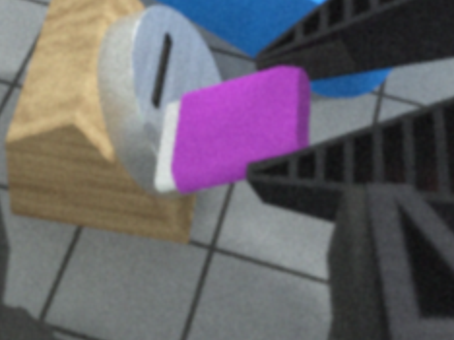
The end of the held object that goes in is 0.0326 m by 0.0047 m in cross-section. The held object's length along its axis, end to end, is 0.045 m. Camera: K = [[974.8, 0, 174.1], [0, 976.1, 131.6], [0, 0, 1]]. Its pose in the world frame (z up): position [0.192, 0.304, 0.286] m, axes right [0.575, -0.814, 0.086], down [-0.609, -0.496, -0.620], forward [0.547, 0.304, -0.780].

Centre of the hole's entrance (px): (162, 69)
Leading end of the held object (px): (164, 147)
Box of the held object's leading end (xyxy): [154, 104, 173, 192]
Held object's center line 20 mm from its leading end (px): (224, 131)
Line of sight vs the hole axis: 62.1°
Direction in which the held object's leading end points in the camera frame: [-0.88, 0.23, 0.43]

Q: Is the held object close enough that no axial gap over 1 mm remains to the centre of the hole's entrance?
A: No
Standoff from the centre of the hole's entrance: 8.9 mm
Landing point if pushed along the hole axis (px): (139, 153)

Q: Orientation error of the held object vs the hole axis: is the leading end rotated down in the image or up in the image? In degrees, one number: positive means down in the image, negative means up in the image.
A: -0.4

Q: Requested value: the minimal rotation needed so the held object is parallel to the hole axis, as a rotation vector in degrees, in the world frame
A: [-2, -2, -2]

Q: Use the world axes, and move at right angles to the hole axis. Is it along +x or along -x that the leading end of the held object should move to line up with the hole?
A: +x

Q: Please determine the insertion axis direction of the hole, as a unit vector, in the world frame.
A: [-0.37, 0.72, -0.58]

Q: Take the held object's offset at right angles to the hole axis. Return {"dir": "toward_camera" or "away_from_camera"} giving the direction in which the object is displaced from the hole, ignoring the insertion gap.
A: {"dir": "toward_camera"}

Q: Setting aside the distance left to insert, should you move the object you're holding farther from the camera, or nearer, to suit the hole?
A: Farther

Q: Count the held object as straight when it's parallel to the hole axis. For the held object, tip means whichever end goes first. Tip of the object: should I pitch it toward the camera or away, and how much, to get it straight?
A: Away, 3.0°

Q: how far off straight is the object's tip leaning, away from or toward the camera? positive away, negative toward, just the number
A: -3.0°

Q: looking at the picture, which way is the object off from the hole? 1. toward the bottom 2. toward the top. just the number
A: 1

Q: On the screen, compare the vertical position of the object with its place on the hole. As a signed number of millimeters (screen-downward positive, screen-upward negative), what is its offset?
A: +23.4 mm
